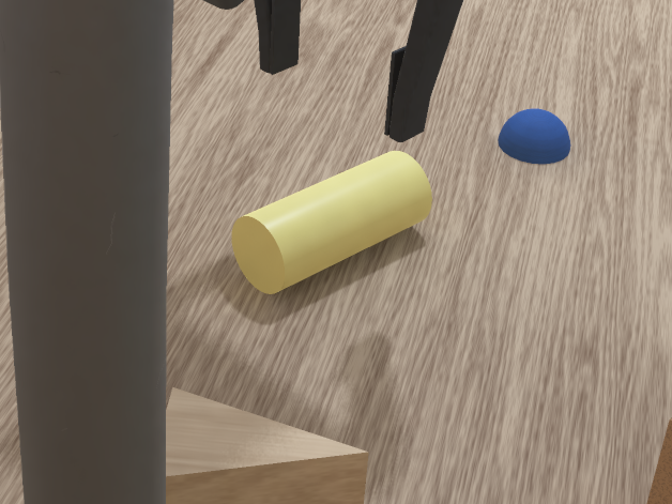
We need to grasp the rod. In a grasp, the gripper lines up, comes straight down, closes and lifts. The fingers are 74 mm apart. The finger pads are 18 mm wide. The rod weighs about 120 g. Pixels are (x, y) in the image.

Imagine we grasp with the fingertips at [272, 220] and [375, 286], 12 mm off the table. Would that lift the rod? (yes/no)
yes
